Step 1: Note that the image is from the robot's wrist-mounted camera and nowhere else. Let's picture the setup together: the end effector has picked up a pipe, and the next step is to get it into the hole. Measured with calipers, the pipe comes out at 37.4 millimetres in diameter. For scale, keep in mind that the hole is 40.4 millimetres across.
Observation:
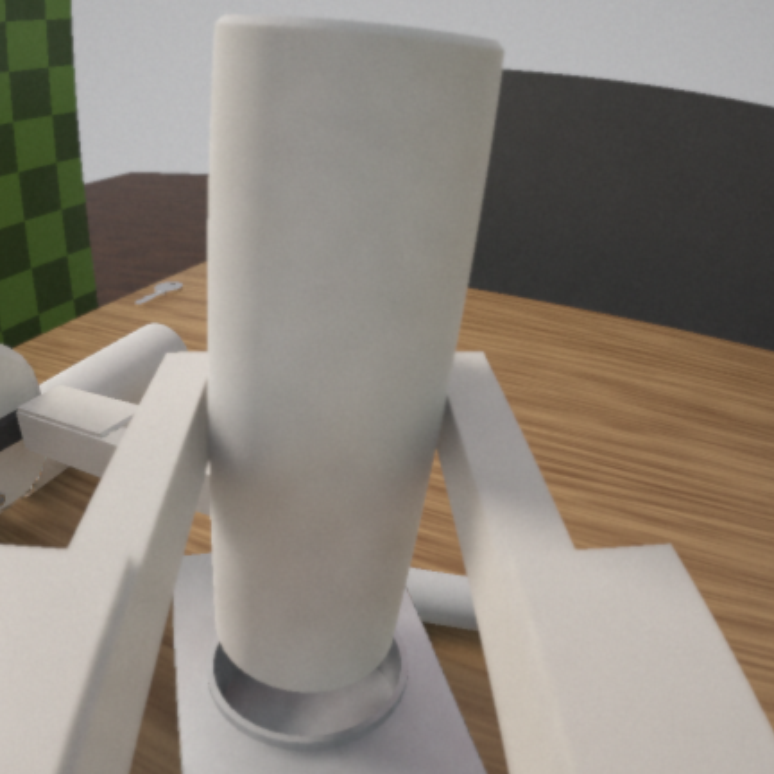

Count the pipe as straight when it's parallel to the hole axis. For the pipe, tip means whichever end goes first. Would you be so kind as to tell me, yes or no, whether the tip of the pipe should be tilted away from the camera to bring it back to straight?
No
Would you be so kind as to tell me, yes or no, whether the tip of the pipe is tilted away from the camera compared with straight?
Yes
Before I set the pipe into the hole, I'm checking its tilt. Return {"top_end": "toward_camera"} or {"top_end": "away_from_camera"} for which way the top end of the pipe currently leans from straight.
{"top_end": "toward_camera"}
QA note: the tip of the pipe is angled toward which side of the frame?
Left
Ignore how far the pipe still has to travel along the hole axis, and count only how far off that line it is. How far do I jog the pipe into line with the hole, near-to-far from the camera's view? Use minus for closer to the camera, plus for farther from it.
-3.3 mm
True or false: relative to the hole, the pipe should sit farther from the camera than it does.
False
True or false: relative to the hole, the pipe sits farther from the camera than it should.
True
